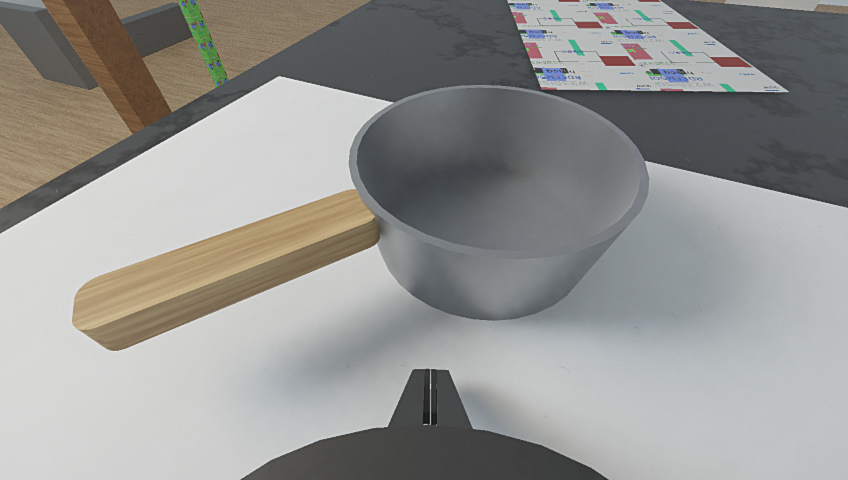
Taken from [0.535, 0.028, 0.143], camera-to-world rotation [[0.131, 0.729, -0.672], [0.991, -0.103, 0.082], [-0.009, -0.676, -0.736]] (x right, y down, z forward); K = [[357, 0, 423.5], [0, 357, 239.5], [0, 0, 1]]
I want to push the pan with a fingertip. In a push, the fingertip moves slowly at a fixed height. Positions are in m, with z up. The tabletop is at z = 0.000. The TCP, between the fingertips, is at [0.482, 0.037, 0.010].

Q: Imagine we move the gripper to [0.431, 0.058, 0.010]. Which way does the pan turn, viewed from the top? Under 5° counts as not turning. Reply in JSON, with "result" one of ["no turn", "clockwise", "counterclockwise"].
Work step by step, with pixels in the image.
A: The push goes from [430, 374] to [459, 262].
In the image, it goes mostly up.
The center of mass is at [474, 207]. Projected to the push's height, it's at [472, 221].
The push's line passes through the center of mass.
Pushing up, through the center of mass, slides it with almost no turn.
Answer: {"result": "no turn"}

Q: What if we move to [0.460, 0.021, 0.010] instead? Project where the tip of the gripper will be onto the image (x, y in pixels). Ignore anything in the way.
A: [386, 325]
